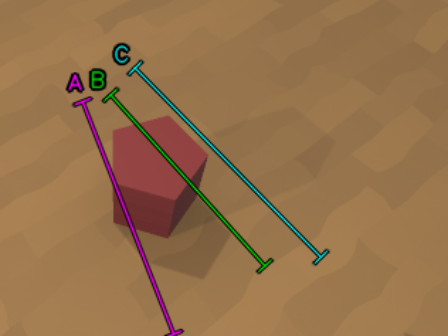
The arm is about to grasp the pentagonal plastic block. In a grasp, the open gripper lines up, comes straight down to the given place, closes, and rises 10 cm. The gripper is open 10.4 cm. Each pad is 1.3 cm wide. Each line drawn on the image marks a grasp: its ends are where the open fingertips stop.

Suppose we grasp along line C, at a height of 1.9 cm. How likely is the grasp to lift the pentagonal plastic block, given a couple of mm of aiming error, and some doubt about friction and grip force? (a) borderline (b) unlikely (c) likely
b
